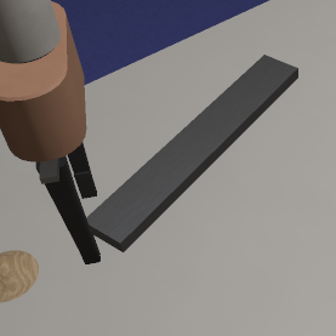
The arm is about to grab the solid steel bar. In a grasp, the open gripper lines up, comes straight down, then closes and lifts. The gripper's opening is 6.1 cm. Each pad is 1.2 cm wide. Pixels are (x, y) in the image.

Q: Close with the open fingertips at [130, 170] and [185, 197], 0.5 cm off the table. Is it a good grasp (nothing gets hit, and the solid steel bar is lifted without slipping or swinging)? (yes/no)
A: no
